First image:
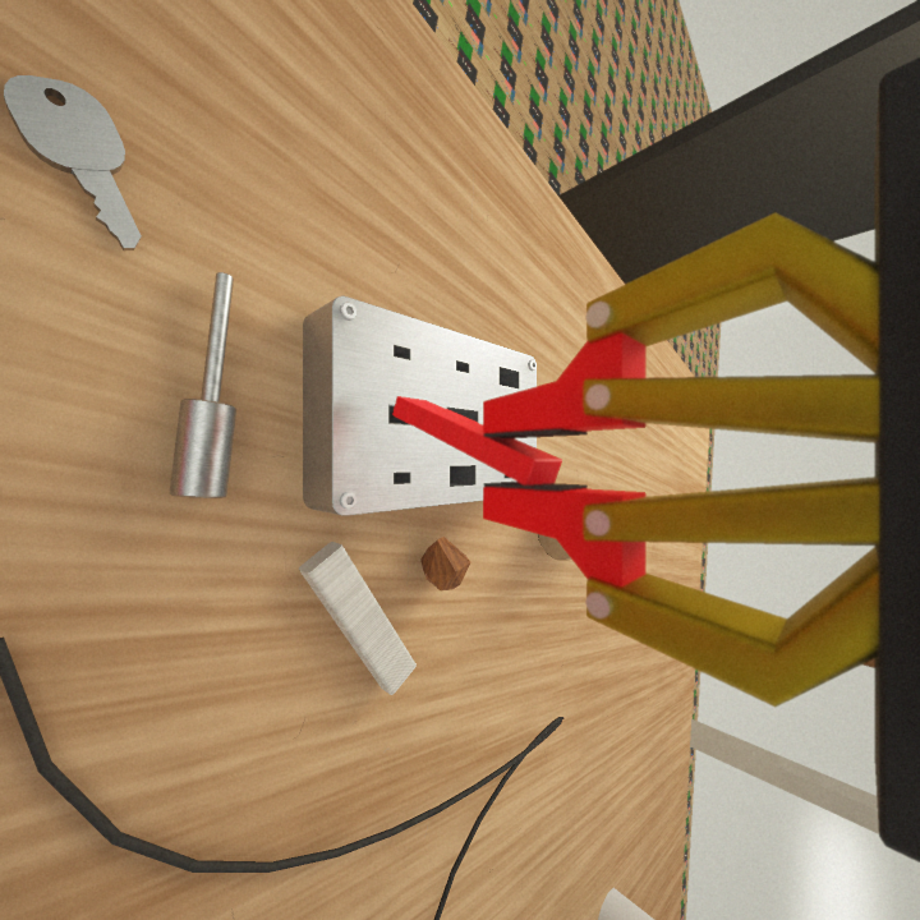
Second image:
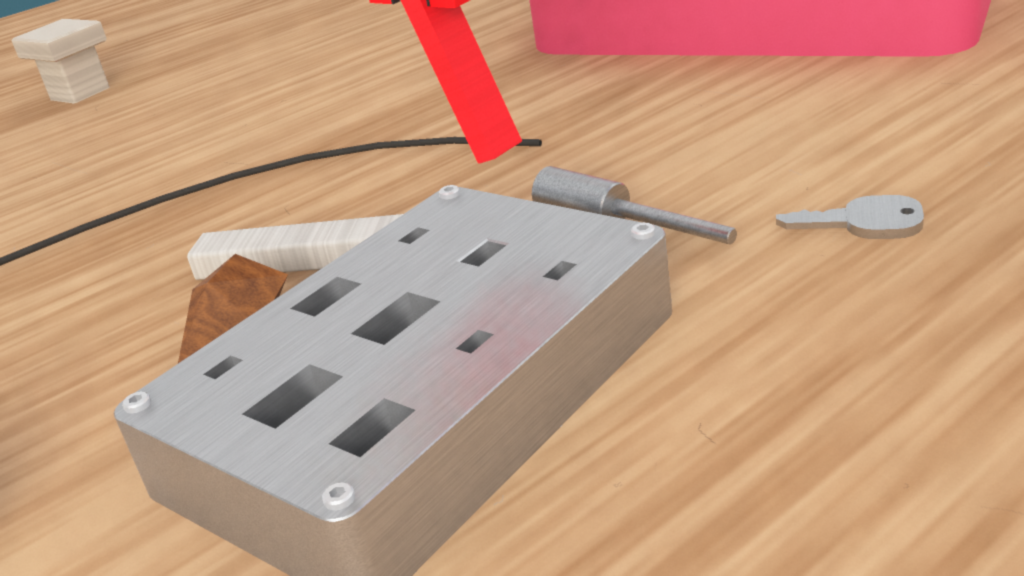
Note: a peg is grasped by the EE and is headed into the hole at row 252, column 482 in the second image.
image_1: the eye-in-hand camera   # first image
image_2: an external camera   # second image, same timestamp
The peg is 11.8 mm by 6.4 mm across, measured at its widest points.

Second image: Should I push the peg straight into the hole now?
Not yet. Tilt the peg's rear end 15 degrees right and 15 degrees toward the camera, pivoting on its leading end. Move the peg 0.92 cm left and 1.02 cm toward the camera. Then push it straight in.
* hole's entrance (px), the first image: (402, 415)
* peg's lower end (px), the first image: (409, 407)
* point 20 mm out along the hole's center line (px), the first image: (435, 410)
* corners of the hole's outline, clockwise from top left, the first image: (389, 405), (414, 408), (414, 424), (389, 422)
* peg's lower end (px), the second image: (500, 152)
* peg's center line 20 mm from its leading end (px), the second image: (467, 82)
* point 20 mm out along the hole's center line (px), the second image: (469, 183)
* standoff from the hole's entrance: 2.24 cm
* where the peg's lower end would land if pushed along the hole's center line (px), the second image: (513, 228)
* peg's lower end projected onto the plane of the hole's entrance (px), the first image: (372, 412)
